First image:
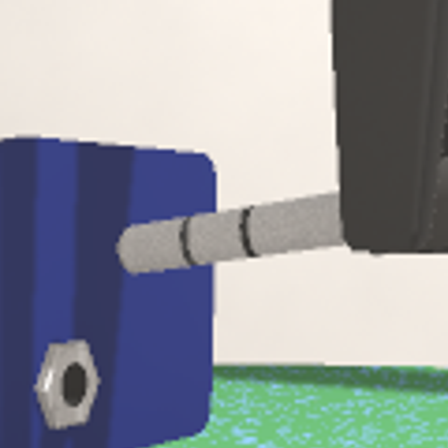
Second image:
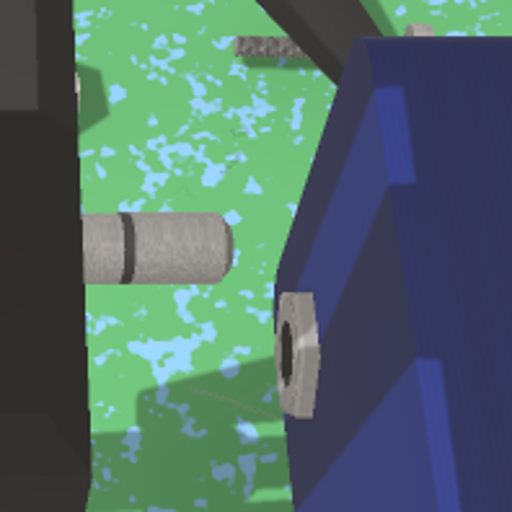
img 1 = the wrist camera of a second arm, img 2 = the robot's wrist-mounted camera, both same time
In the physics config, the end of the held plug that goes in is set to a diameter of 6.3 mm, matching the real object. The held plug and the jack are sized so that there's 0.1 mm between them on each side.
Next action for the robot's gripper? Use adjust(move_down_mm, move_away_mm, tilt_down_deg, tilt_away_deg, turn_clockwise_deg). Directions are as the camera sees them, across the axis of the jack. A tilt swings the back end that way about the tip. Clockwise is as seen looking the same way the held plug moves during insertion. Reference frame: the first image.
adjust(18.9, 2.0, 6, -4, 0)
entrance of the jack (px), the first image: (74,384)
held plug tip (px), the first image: (125,251)
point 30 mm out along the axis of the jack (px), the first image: (285,400)
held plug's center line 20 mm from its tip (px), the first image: (279,227)
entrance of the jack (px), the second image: (286,353)
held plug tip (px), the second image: (226,248)
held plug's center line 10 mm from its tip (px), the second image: (116,248)
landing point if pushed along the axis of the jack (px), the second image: (322,248)
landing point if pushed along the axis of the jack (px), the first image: (71,253)

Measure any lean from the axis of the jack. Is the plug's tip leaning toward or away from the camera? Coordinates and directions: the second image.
It's leaning away from the camera.

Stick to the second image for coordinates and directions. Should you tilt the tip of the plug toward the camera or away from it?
toward

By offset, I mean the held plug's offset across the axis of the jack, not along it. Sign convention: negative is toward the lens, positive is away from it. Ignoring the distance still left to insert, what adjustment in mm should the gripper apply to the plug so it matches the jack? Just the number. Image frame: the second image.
16

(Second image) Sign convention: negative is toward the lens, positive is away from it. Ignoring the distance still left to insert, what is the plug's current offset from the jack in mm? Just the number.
-16

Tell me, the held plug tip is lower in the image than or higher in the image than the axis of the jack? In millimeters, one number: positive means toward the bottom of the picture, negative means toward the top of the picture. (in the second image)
-10

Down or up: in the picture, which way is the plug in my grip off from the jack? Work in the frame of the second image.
up
